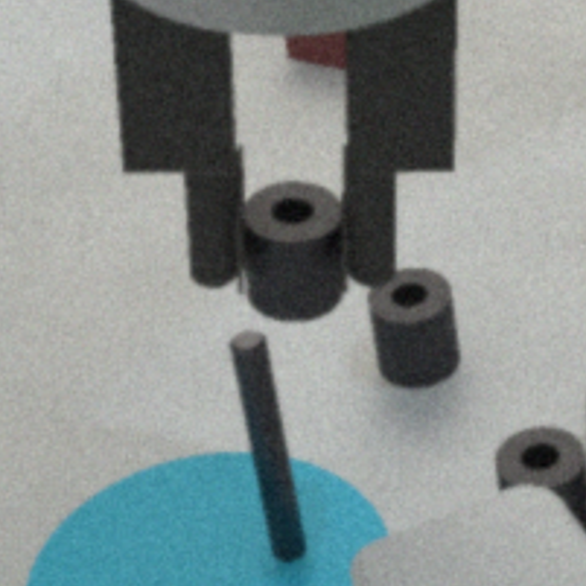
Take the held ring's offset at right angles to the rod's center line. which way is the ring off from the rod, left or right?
right
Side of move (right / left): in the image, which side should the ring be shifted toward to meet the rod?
Left
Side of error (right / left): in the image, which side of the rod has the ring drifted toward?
Right
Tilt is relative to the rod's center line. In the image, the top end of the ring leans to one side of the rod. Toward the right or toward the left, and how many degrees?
Toward the right, 6.8°
